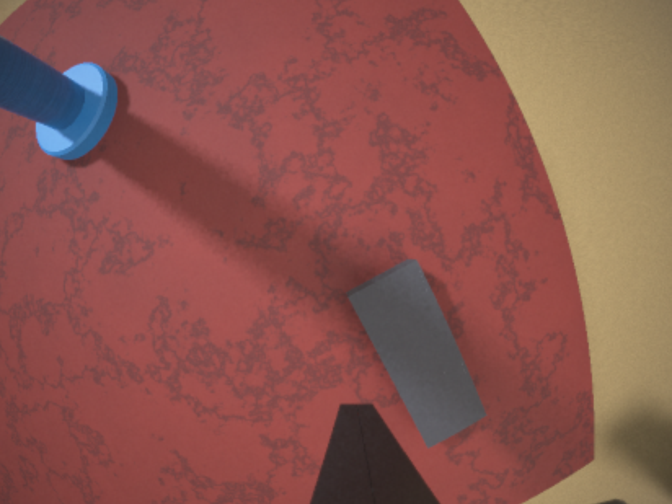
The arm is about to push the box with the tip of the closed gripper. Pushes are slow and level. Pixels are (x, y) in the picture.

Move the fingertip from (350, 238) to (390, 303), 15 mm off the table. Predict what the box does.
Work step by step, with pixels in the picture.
In the picture, it goes mostly down.
The center of mass is at (420, 357).
The push's line passes through the center of mass.
Pushing down, through the center of mass, slides it with almost no turn.
Answer: It slides along with almost no turn.
